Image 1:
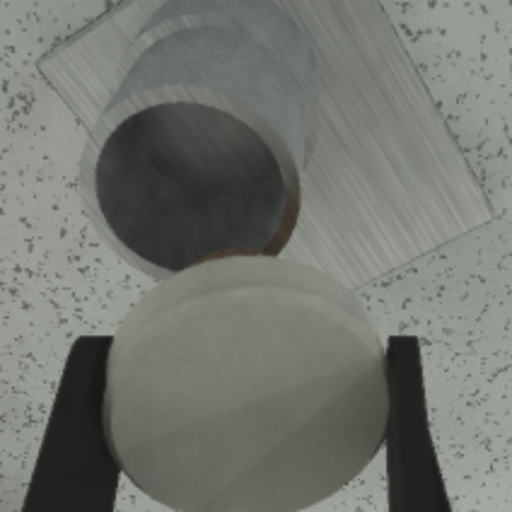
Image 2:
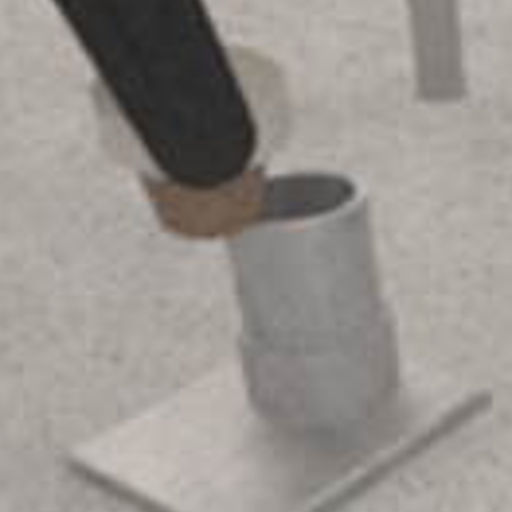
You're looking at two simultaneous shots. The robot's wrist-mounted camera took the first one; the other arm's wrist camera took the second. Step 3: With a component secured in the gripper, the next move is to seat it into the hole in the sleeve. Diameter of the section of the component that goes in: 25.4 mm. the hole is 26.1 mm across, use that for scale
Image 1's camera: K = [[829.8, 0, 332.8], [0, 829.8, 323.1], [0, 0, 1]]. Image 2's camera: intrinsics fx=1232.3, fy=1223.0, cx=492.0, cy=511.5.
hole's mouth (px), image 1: x=190, y=193
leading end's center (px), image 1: x=237, y=307
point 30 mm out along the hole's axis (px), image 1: x=151, y=315
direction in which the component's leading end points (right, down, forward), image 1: [-0.17, -0.53, 0.83]
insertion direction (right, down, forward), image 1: [0.00, -0.57, 0.82]
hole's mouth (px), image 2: x=292, y=196
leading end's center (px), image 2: x=209, y=213
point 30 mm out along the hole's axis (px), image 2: x=266, y=45
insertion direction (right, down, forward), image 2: [0.07, 0.80, 0.60]
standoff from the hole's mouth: 2 mm
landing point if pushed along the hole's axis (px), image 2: x=211, y=222
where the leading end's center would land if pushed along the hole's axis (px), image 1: x=238, y=299
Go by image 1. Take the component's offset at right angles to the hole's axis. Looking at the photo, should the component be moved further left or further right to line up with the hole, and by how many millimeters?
Further left, 10 mm
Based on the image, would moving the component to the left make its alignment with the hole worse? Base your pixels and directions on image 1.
No
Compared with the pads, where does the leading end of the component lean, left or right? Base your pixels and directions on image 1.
left
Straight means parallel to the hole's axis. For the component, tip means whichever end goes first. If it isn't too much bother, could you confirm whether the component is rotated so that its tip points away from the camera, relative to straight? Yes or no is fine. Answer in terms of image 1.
Yes
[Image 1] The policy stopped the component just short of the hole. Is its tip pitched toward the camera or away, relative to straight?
Its tip is pitched away from the camera.
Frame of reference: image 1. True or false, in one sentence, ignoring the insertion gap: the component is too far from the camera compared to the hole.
True, it is too far from the camera.
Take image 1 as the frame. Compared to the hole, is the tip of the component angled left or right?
Left.
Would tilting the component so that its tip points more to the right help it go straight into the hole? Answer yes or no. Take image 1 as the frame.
yes
